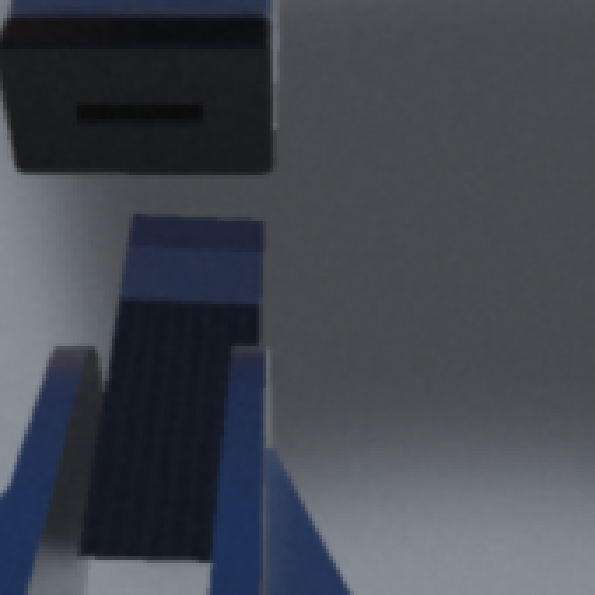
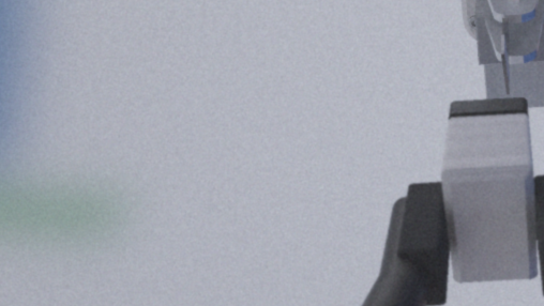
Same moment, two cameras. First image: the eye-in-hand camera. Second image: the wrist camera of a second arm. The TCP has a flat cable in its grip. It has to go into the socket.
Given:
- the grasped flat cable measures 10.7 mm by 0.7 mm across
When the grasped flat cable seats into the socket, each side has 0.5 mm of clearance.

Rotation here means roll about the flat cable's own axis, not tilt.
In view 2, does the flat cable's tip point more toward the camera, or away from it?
toward

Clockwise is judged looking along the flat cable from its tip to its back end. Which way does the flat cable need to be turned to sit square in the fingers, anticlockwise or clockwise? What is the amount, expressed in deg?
4 deg clockwise

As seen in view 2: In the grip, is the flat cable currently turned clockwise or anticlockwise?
anticlockwise

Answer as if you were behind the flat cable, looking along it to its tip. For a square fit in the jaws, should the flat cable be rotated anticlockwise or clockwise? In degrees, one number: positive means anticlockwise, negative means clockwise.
4
